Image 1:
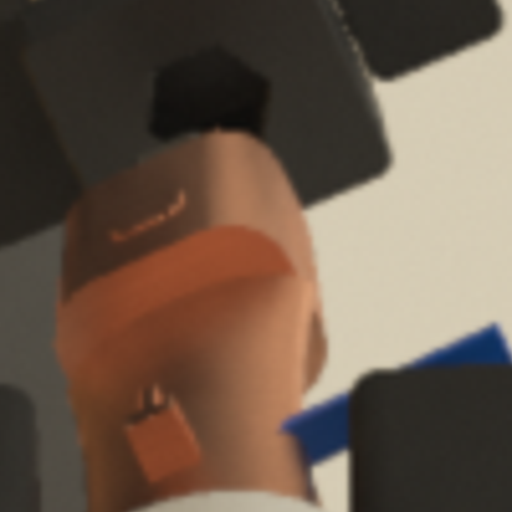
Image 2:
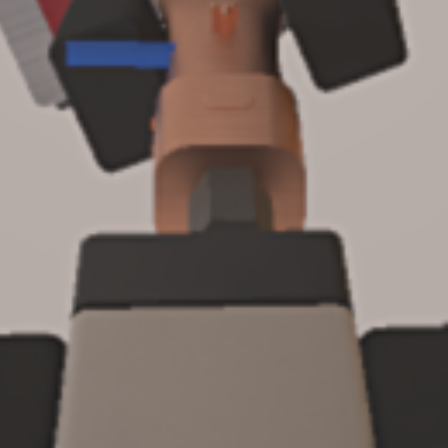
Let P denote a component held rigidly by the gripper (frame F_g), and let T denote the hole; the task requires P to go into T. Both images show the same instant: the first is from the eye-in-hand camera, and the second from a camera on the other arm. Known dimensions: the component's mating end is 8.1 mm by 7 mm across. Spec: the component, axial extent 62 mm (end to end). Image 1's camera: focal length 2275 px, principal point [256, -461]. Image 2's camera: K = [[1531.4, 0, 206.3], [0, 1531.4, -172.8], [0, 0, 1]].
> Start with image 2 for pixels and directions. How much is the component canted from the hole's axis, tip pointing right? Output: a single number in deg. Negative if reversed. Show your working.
Tip at [231, 251]
30 mm back along its center line: [225, 83]
If it were straight, that would be at [225, 83]
The difference has a component of 0.0 px right
At about 9.24 px/mm, that's 0.0 / 9.24 = 0.0 mm
Its tail end leans asin(0.0 / 30) = 0° that way
=> 0
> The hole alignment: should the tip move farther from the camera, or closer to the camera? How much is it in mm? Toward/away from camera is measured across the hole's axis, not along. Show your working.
Image 2: tip at [231, 251], hole at [212, 331]
Image 1: tip at [187, 186], hole at [208, 109]
Let g be the gap along the axis, d the offset away from image 2's camera, and s the offset to the right in image 2
s ≈ 1.8 mm
In image 2 it looks 6.8 mm out along the axis: 0.62 g - 0.78 d + 0.01 s = 6.8
In image 1 it looks 4.9 mm out along the axis: 0.38 g + 0.87 d + 0.32 s = 4.9
Solving: g = 11.1 mm, d = 0.1 mm
=> Closer, 0.1 mm
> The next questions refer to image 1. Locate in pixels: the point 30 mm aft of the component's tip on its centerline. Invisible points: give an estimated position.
[193, 423]
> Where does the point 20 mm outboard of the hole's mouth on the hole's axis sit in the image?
[215, 234]
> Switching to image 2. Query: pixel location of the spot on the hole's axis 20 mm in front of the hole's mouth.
[210, 193]
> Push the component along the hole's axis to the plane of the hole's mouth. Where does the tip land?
[234, 331]
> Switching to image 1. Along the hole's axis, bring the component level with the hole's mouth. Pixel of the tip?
[185, 120]
